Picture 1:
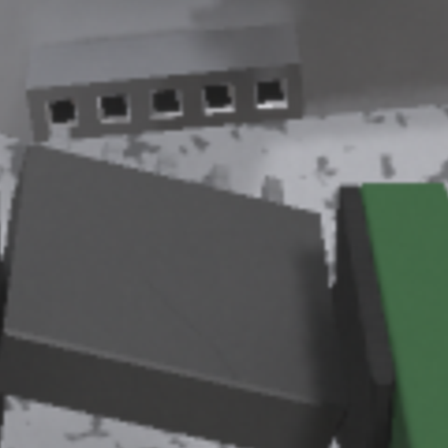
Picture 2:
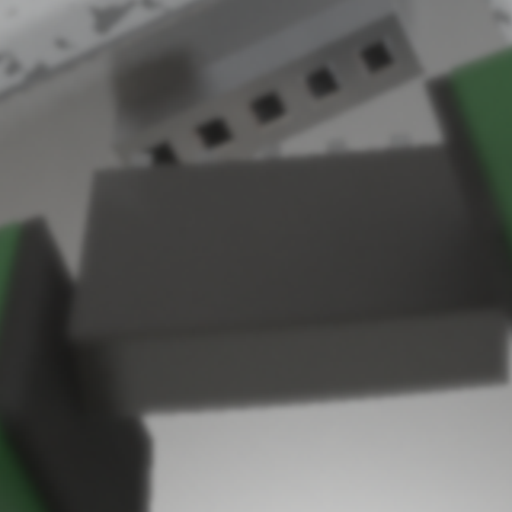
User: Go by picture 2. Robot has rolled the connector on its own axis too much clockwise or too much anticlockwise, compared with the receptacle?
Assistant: clockwise
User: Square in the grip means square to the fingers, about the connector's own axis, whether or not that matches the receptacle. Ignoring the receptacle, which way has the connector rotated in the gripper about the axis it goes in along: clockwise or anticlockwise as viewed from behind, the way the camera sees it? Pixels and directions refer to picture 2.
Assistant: clockwise
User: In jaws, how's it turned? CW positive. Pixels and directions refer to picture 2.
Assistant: +17°
